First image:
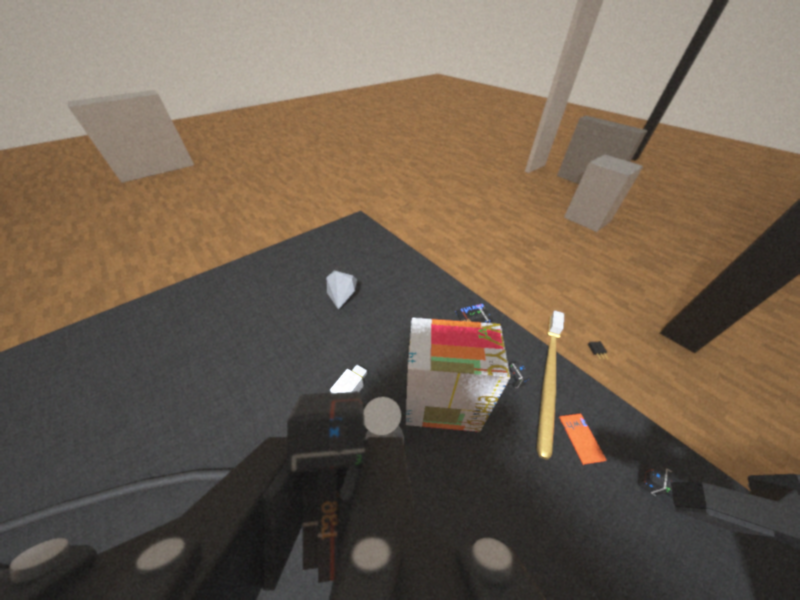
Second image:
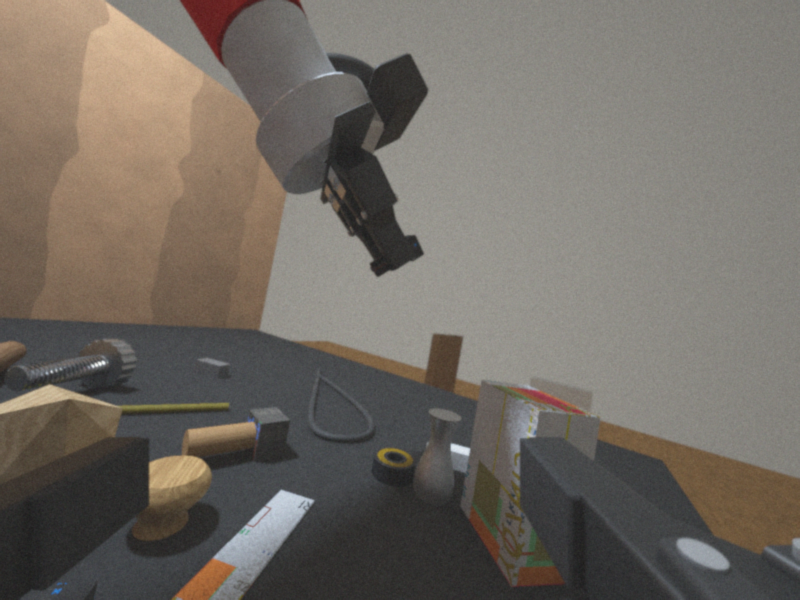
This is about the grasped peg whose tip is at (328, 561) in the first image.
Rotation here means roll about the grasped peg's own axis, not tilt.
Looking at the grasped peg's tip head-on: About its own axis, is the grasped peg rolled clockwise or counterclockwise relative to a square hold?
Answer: Clockwise
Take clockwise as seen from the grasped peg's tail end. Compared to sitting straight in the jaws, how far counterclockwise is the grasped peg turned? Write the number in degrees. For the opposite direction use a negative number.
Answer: +10.3
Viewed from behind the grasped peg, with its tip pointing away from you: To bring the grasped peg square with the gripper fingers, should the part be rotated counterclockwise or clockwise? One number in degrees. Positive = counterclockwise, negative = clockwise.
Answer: -10.3
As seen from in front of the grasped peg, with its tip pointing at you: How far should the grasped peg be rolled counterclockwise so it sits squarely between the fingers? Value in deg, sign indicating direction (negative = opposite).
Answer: +10.3
